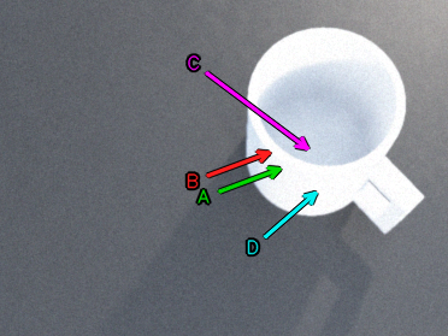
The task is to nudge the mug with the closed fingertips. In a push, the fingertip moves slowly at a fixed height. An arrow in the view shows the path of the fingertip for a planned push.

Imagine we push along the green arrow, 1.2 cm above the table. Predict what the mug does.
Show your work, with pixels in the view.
The push goes from (220, 191) to (279, 169).
In the view, it goes mostly right.
The center of mass is at (323, 141). Projected to the push's height, it's at (318, 154).
The push's line passes through the center of mass.
Pushing right, through the center of mass, slides it with almost no turn.
Answer: It slides along with almost no turn.
